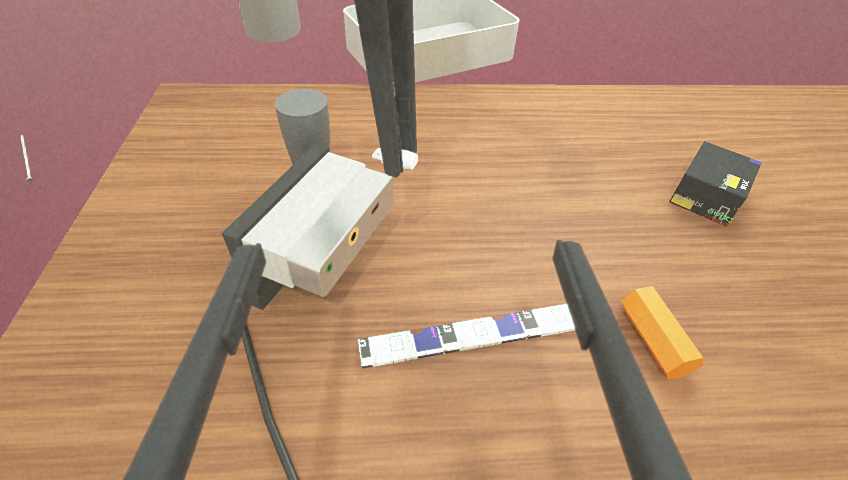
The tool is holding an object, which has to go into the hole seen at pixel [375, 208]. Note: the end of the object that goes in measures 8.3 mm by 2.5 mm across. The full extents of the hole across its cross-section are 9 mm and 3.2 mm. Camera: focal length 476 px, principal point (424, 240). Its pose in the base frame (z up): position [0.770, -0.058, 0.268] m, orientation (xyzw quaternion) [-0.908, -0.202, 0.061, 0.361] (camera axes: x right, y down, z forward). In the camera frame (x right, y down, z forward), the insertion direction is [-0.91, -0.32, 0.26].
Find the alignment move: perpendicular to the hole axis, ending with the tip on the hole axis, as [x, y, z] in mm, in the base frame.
[0.0, -0.2, -44.2]
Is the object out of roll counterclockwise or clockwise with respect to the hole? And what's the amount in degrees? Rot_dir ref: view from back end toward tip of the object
Unclear from this view: somewhere between 6 degrees clockwise and 26 degrees counterclockwise. A closer look or another angle would help.
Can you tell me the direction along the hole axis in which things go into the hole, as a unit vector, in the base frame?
[-1.00, 0.00, 0.00]
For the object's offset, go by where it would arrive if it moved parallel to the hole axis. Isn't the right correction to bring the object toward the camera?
No
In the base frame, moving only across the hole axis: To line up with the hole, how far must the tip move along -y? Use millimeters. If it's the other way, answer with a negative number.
0
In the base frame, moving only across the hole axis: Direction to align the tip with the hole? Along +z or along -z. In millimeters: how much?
-z, 44 mm
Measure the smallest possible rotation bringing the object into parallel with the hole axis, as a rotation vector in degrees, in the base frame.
[0, 5, 0]
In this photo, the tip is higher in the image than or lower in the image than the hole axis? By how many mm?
higher, 32 mm
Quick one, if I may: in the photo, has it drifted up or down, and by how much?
Up, 32 mm
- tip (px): (374, 153)
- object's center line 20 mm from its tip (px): (406, 160)
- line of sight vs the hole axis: 68 degrees
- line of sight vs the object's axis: 63 degrees
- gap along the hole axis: 2 mm
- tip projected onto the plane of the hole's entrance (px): (372, 152)
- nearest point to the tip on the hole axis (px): (377, 209)
